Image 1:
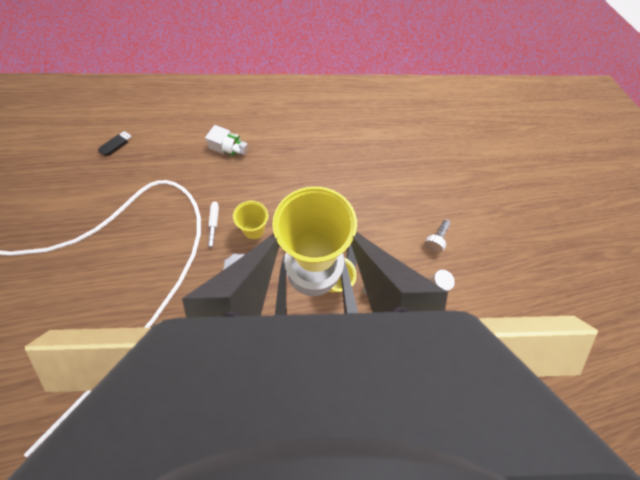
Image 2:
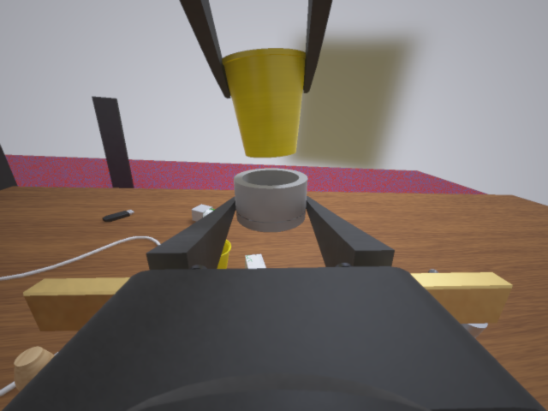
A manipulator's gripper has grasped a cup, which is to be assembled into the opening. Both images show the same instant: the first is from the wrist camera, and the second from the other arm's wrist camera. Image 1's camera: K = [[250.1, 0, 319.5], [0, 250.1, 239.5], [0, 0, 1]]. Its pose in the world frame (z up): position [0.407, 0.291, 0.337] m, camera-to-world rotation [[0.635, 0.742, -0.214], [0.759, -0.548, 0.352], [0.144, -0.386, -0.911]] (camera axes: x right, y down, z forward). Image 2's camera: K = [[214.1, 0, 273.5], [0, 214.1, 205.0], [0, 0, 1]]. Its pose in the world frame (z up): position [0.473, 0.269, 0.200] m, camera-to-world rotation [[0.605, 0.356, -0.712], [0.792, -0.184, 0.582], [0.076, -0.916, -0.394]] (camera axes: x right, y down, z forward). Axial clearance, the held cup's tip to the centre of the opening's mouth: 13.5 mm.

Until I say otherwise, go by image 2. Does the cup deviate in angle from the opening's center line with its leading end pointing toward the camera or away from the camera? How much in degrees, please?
0 degrees
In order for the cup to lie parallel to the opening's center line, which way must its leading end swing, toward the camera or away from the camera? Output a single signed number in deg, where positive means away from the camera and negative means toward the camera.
0
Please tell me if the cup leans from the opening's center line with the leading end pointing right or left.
Right
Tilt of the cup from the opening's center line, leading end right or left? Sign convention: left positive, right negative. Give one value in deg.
-3
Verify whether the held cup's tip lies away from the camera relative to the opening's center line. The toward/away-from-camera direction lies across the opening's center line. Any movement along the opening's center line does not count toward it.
Yes
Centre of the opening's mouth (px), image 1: [314, 260]
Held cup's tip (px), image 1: [315, 251]
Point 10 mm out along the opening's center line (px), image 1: [315, 255]
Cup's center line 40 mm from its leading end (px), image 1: [314, 225]
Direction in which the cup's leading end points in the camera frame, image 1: [-0.01, 0.39, 0.92]
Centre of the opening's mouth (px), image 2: [270, 176]
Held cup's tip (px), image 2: [270, 153]
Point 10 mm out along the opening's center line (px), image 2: [270, 159]
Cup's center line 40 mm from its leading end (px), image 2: [265, 71]
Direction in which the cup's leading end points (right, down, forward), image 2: [0.06, 0.92, 0.39]
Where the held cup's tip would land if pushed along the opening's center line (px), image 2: [270, 176]
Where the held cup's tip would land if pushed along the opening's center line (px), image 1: [314, 258]
